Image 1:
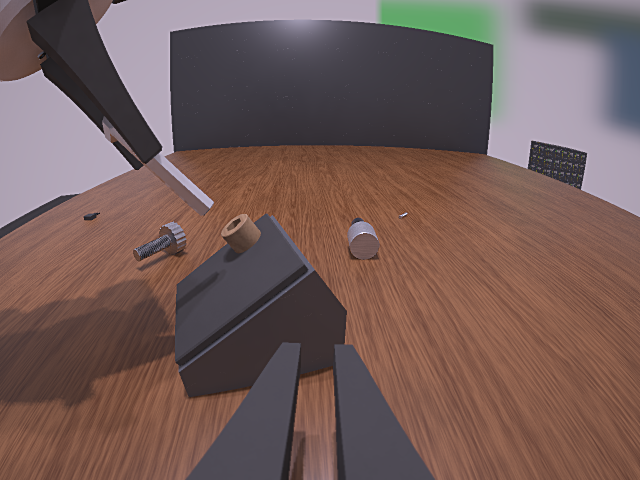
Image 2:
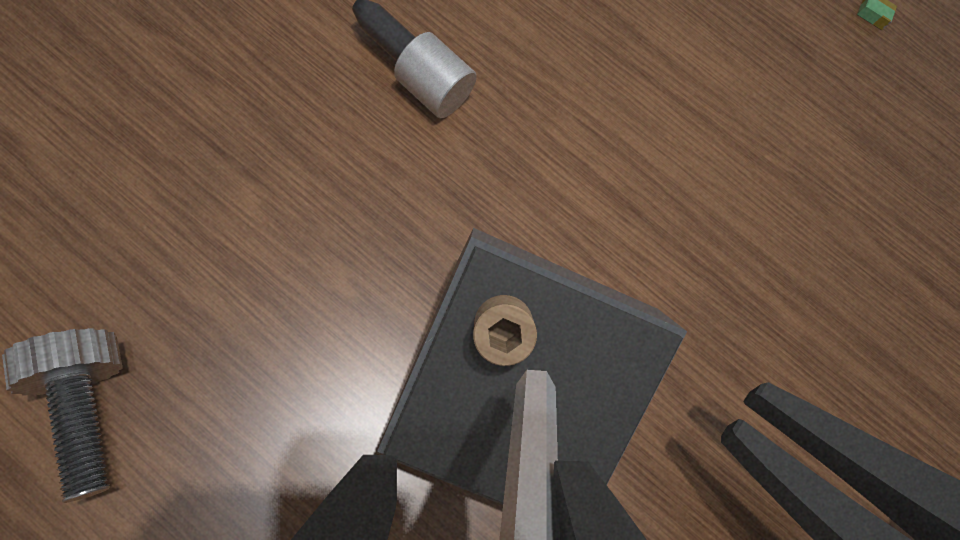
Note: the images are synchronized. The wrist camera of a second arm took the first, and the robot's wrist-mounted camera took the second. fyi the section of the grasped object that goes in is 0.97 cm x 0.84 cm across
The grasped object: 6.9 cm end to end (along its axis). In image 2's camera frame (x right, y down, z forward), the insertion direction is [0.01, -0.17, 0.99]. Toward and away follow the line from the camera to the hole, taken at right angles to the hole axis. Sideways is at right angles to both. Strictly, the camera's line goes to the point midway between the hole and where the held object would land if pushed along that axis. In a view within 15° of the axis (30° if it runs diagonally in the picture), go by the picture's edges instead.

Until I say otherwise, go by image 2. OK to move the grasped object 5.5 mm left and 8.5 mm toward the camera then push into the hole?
No. Tilt the grasped object's tail end 8 degrees right and 6 degrees toward the camera, pivoting on its tip. Roll it 22 degrees clockwise, as seen from its tail end. Then make that move, and slide it straight in.
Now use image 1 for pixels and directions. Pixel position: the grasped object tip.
(208, 209)
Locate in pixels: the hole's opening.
(233, 224)
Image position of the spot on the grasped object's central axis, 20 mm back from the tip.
(177, 182)
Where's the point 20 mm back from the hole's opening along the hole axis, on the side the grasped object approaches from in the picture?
(210, 196)
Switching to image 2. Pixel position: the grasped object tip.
(535, 384)
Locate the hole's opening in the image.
(505, 335)
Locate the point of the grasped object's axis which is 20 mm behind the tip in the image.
(534, 430)
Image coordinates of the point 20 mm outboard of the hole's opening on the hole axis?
(508, 359)
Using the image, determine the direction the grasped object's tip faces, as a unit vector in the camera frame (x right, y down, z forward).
[0.12, -0.29, 0.95]
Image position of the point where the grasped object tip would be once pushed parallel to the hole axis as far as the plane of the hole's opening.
(530, 361)
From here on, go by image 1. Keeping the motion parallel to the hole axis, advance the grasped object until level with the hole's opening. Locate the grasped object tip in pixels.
(229, 235)
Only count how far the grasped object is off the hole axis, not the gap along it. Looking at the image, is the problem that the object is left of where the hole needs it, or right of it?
It's left of it.
